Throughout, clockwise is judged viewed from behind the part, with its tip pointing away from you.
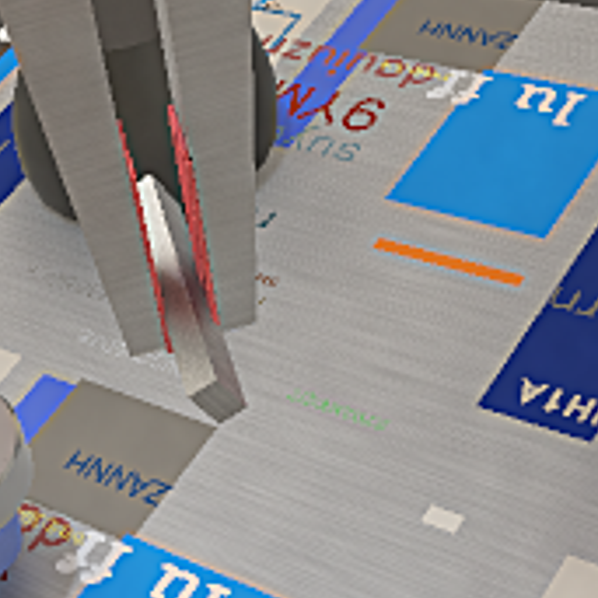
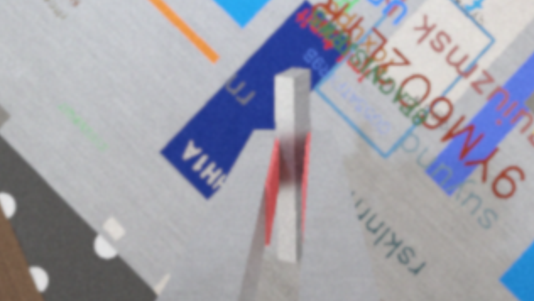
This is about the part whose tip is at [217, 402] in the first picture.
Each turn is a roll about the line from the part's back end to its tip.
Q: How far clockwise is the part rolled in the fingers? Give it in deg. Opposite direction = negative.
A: 25.2

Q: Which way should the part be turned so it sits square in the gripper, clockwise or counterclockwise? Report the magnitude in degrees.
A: 25.2° counterclockwise
